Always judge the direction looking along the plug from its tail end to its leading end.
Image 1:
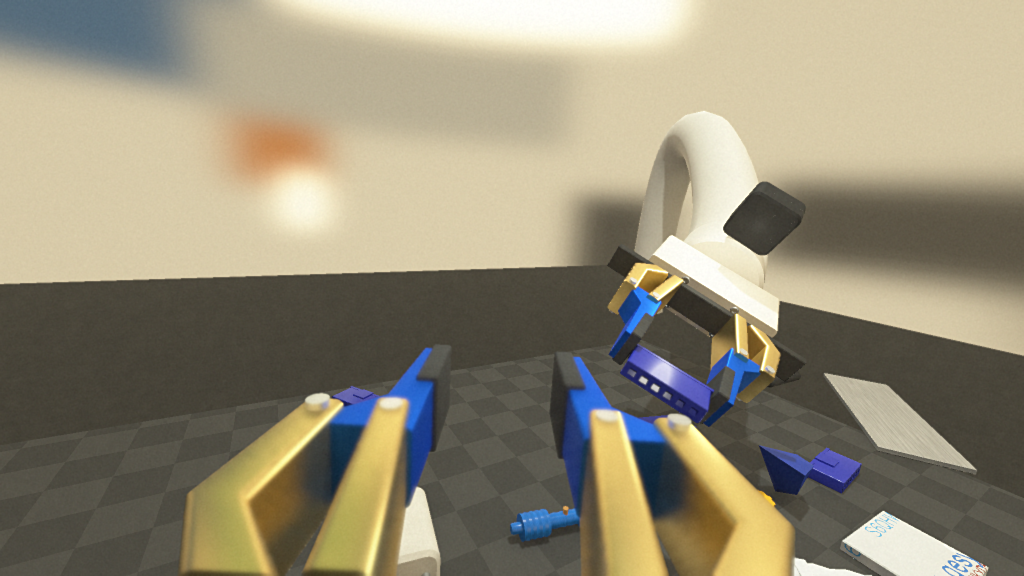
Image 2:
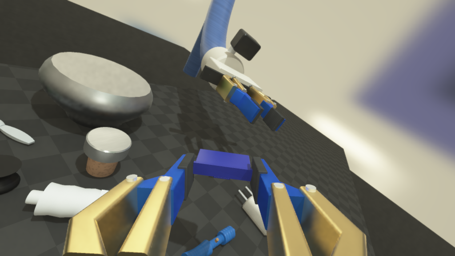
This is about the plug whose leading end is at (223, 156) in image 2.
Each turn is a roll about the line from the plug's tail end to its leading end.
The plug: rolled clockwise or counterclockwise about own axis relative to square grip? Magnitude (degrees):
4° clockwise
